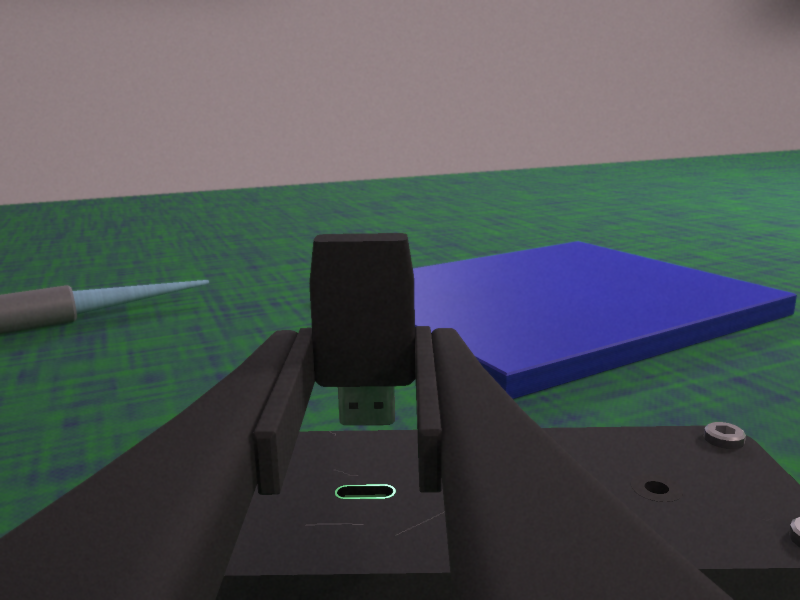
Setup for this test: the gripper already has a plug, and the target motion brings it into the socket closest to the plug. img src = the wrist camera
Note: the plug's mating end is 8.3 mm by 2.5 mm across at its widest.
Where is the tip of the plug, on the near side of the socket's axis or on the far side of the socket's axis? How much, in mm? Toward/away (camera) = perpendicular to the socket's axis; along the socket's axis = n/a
Near side, 4 mm
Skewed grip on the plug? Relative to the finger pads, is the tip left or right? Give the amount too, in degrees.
0 degrees
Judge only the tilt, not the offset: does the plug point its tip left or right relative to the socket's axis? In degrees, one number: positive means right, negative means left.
0
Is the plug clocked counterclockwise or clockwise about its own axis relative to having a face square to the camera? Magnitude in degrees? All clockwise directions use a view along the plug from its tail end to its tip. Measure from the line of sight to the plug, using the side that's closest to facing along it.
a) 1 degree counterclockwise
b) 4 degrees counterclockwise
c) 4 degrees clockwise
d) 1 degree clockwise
c
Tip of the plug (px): (367, 422)
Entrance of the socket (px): (365, 491)
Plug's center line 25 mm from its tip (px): (361, 258)
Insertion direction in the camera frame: [0.02, 0.96, 0.29]
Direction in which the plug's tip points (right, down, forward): [0.01, 0.96, 0.28]
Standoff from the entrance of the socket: 15 mm
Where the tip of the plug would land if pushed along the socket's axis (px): (370, 507)
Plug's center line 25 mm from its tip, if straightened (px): (361, 258)
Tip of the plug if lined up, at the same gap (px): (362, 409)
